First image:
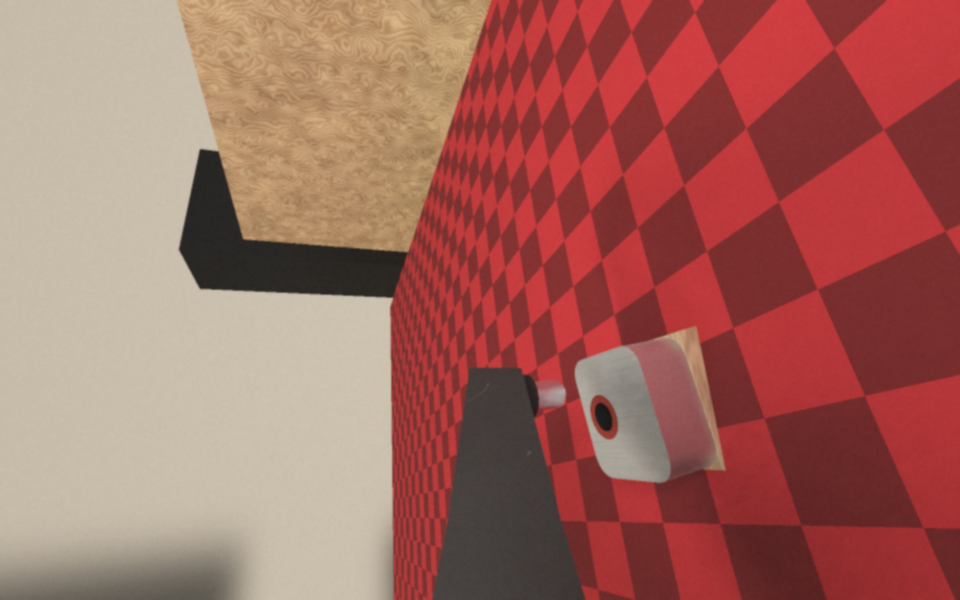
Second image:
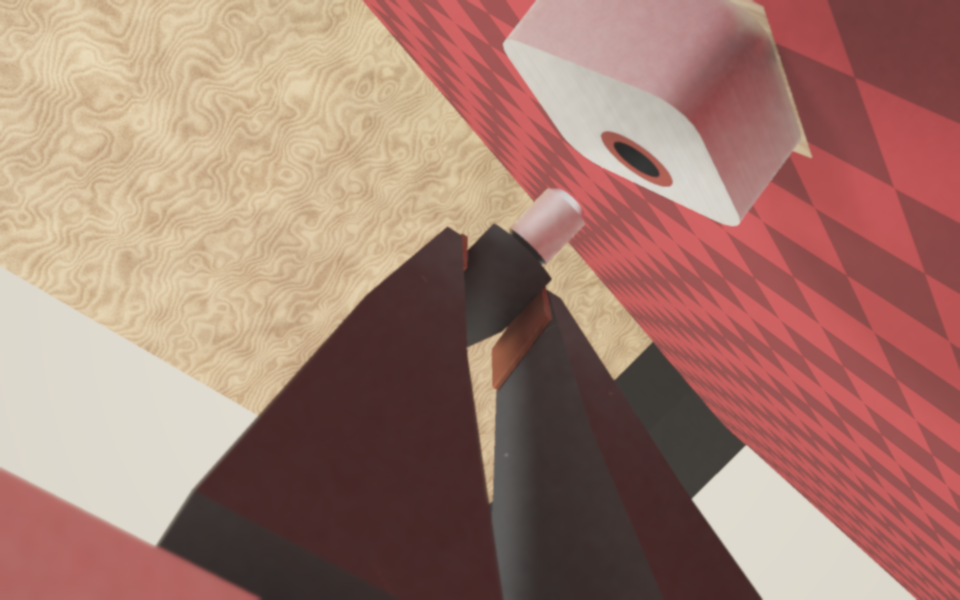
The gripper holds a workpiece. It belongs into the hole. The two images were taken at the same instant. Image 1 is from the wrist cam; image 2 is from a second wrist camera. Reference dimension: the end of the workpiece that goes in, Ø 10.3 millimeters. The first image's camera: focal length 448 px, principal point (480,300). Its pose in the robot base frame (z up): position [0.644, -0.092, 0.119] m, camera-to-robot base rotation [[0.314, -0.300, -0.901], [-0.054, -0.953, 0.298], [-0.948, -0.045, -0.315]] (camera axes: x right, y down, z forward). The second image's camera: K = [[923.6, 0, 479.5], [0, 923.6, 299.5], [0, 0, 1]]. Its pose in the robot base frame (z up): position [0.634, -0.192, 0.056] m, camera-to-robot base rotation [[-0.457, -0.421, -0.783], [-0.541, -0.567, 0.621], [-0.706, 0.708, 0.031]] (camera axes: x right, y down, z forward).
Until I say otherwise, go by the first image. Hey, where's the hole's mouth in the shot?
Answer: (603,417)
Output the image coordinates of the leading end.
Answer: (560,393)
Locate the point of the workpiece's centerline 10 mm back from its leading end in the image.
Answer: (537,395)
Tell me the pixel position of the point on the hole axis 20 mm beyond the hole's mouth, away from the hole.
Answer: (556,429)
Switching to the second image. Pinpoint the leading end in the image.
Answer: (571,201)
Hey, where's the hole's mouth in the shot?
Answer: (636,159)
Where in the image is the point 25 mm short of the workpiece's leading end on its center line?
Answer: (483,292)
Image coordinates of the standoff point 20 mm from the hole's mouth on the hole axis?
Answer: (572,244)
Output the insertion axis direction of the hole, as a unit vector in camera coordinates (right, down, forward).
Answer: [0.60, -0.79, 0.08]
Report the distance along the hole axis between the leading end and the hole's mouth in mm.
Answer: 11.0 mm
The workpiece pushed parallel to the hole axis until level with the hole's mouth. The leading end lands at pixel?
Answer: (603,158)
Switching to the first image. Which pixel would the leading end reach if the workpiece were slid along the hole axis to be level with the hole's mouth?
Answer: (585,388)
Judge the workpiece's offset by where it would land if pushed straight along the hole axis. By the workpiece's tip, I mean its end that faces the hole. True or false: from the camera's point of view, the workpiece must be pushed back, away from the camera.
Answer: False
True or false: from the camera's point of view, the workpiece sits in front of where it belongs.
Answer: False
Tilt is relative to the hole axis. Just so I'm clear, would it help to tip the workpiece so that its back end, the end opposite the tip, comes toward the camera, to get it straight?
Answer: No
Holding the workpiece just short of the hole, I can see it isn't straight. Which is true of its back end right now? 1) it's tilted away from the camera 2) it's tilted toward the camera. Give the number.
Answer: 2
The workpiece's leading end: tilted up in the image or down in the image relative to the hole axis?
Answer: down
